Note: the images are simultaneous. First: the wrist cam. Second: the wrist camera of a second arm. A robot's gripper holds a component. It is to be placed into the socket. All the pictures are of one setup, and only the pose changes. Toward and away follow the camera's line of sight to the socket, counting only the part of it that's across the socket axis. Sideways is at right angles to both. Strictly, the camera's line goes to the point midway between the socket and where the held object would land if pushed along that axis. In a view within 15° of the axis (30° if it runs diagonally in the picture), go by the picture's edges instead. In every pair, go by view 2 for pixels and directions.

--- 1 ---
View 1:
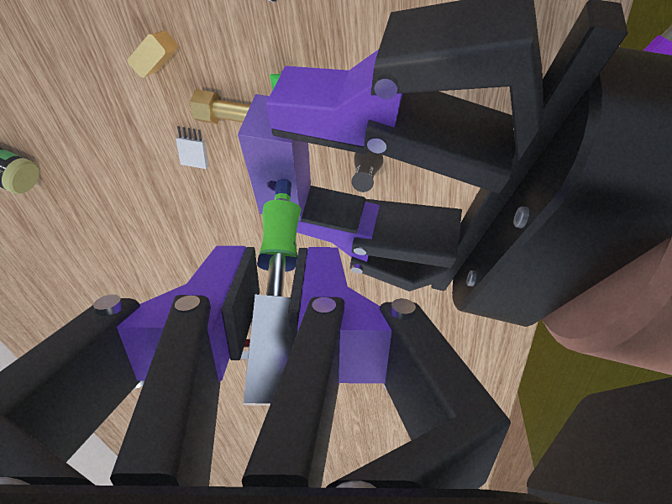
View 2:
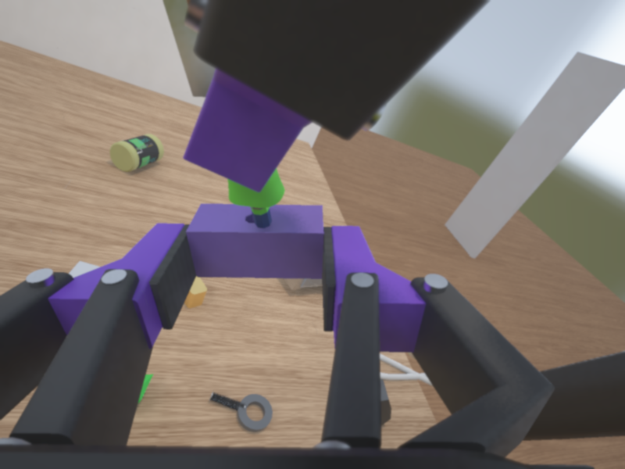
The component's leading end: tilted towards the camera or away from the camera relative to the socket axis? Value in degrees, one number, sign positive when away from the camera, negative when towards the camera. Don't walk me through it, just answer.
+9
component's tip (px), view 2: (263,222)
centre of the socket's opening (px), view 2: (253,218)

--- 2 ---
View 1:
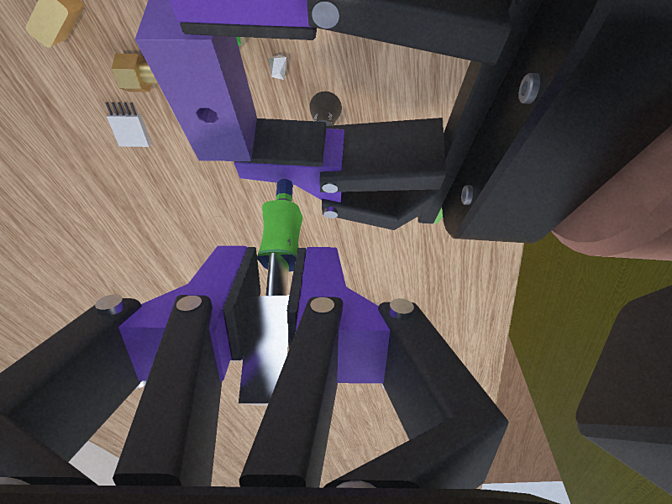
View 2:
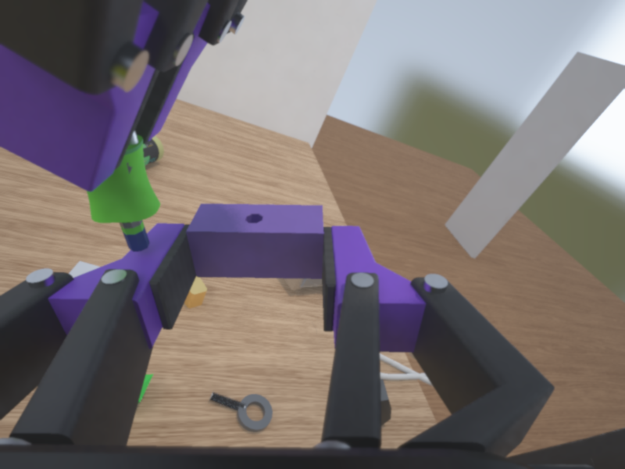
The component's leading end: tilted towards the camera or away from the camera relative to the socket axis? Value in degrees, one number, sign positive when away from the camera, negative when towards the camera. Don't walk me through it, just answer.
0
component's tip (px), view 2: (139,246)
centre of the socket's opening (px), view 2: (253,218)

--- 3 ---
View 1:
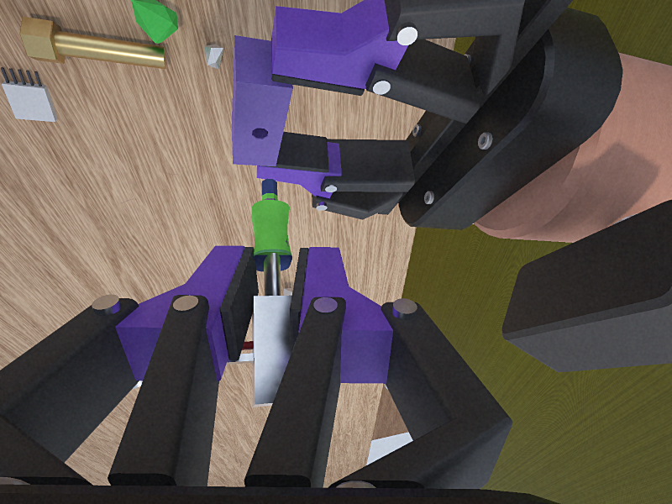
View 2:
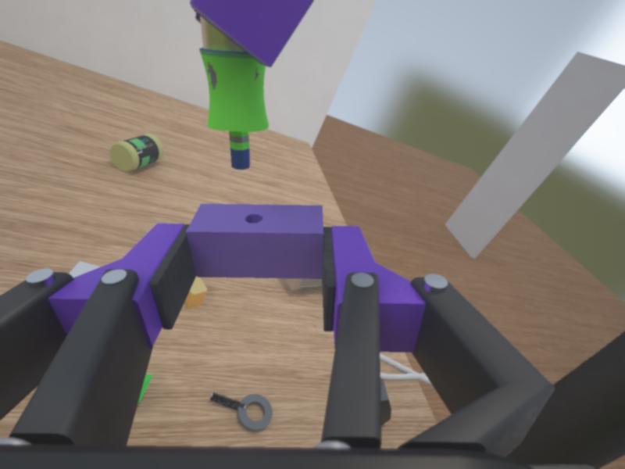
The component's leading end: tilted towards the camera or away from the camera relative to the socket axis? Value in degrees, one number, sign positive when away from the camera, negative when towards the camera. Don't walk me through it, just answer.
-2
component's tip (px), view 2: (241,166)
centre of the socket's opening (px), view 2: (253,218)

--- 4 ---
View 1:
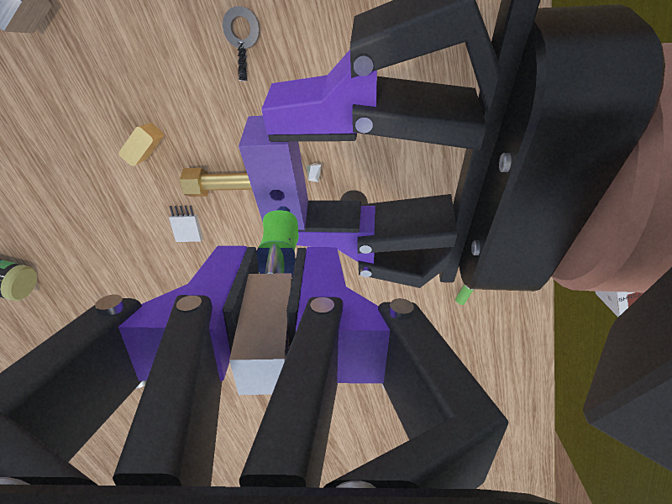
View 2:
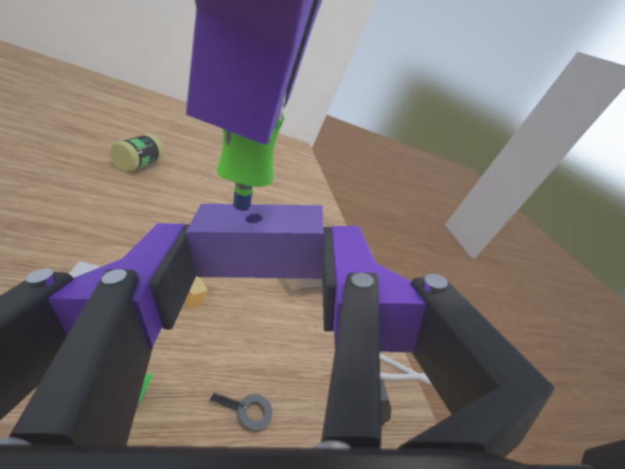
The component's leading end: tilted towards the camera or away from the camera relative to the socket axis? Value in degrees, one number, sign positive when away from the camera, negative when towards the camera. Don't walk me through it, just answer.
+7
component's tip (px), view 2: (241,206)
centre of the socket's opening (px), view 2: (253,218)
